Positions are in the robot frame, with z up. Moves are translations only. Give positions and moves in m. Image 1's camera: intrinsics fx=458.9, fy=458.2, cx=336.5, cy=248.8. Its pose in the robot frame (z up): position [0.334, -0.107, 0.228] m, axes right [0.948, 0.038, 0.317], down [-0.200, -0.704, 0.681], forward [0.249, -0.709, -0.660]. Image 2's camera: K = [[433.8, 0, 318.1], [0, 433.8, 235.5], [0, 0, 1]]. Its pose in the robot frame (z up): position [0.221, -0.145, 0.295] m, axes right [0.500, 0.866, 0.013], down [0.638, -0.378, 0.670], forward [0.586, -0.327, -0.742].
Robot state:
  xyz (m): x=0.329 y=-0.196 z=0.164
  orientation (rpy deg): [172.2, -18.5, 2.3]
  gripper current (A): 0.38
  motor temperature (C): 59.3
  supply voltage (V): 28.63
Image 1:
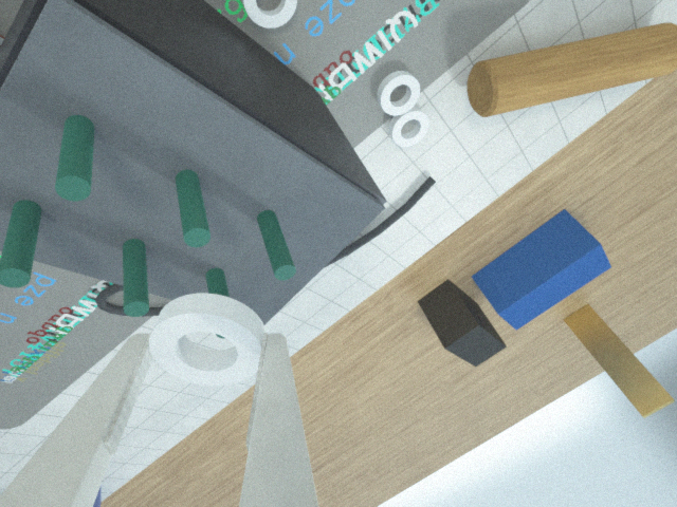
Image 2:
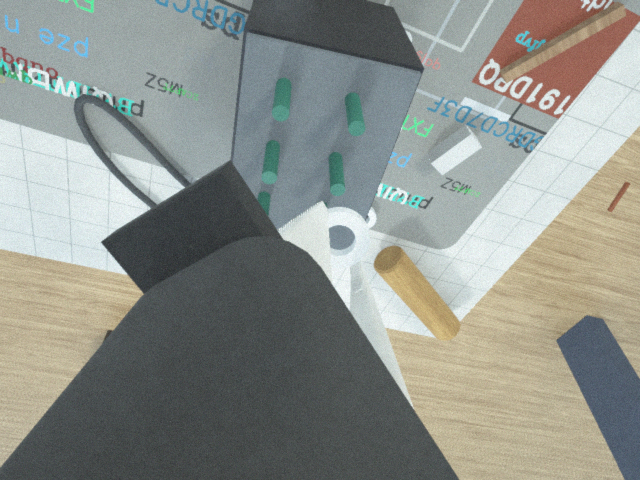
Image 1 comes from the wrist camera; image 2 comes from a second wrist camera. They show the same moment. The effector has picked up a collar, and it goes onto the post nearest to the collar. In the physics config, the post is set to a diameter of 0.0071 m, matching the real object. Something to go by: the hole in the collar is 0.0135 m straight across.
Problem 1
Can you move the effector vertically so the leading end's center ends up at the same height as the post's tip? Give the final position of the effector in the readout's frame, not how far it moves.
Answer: x=0.329 y=-0.196 z=0.133
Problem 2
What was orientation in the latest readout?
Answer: [172.2, -18.5, 2.3]
